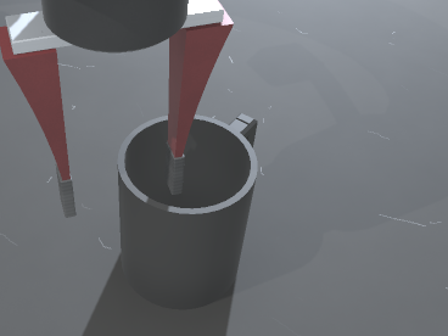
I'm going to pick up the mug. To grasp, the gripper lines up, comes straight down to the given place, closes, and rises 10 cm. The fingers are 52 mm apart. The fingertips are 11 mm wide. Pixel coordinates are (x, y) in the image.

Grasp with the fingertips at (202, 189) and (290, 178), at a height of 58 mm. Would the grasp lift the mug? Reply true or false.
true
